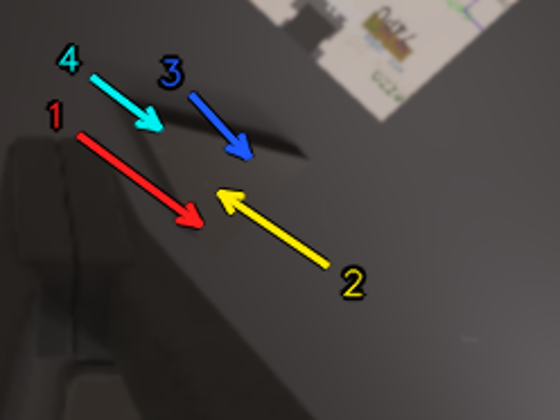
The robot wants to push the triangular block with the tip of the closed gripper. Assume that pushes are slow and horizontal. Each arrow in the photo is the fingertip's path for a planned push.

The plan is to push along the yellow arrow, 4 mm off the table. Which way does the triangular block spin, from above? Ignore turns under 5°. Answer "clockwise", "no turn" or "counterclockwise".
clockwise
